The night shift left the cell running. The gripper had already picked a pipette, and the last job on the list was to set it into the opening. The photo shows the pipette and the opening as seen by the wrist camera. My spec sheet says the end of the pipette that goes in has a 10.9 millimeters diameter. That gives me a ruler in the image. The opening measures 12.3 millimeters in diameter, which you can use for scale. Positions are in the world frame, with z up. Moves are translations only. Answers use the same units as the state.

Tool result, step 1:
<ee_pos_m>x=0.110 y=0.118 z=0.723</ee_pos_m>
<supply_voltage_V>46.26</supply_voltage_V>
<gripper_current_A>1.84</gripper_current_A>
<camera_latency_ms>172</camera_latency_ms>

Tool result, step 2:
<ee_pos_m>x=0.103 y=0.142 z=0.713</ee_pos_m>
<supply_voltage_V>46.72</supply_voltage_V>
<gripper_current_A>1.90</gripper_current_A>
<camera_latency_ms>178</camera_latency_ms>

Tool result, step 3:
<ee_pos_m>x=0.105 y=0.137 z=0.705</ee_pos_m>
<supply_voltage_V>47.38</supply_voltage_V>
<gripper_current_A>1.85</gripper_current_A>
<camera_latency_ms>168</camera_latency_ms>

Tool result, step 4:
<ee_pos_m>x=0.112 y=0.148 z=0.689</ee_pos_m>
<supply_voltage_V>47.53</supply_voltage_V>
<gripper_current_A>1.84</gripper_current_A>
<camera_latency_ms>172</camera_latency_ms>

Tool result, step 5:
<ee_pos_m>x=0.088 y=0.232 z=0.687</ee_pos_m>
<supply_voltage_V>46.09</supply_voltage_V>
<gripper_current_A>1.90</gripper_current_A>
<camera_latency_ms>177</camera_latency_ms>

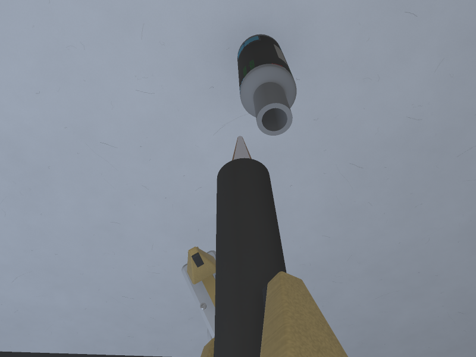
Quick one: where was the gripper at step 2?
x=0.103 y=0.142 z=0.713

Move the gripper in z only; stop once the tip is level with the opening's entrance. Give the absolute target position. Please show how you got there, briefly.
Now at x=0.088 y=0.232 z=0.687
Move by x=0.000 y=0.000 z=-0.026
x: 0.088 + 0.000 = 0.088
y: 0.232 + 0.000 = 0.232
z: 0.687 - 0.026 = 0.661
Final answer: x=0.088 y=0.232 z=0.661

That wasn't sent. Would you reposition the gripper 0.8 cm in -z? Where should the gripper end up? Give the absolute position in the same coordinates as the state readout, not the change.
x=0.088 y=0.232 z=0.679
